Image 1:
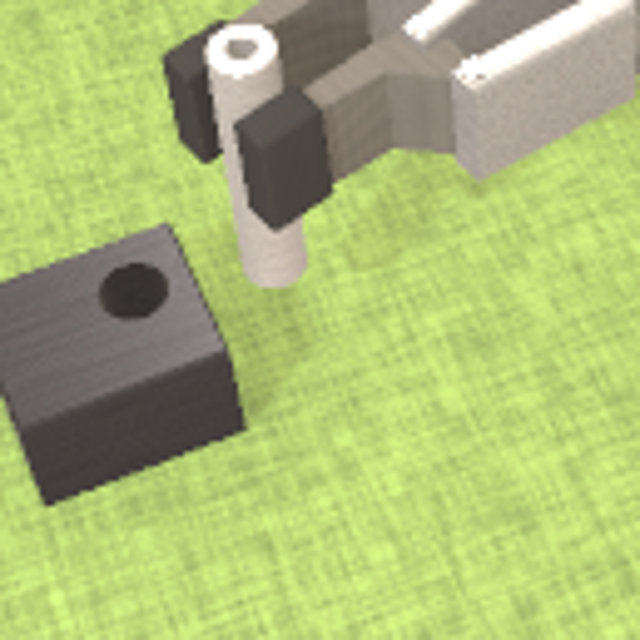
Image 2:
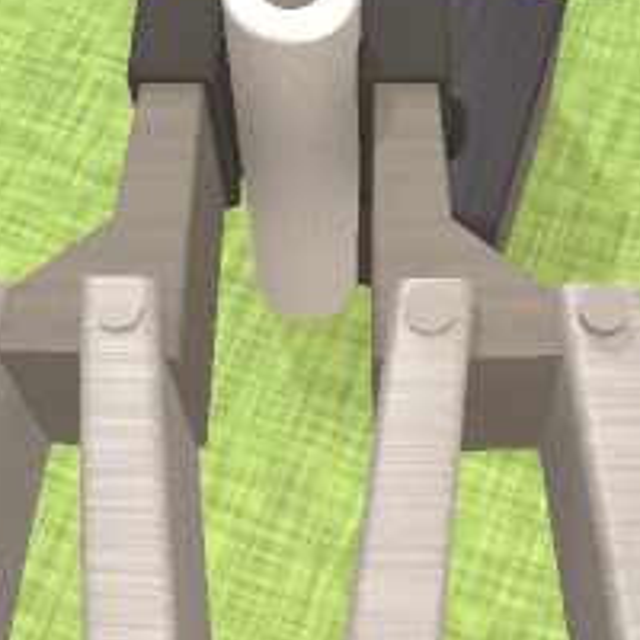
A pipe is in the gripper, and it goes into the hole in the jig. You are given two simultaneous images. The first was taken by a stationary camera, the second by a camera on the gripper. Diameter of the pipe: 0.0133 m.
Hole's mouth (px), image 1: (133, 291)
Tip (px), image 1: (275, 262)
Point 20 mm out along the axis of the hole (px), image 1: (118, 230)
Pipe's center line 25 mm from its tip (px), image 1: (262, 182)
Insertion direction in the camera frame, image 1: [0.02, 0.62, 0.78]
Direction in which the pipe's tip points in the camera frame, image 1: [0.02, 0.65, 0.76]
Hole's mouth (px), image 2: (420, 126)
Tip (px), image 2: (306, 274)
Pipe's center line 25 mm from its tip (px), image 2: (301, 180)
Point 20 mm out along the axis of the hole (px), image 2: (423, 42)
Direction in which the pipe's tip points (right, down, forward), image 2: [-0.03, 0.56, 0.83]
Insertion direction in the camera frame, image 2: [-0.01, 0.58, 0.82]
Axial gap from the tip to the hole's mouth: 2.2 mm
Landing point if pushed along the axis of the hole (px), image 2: (307, 282)
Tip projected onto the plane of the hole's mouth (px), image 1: (276, 269)
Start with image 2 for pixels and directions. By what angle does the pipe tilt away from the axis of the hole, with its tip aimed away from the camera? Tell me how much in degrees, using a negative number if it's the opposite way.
1
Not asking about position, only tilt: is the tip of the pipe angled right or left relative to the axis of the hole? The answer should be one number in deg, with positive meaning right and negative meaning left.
-1
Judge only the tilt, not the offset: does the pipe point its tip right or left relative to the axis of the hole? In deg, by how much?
1 degree left
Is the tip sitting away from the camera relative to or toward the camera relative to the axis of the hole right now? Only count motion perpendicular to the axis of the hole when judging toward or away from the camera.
Toward
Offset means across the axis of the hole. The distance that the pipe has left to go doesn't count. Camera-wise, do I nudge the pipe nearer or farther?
farther
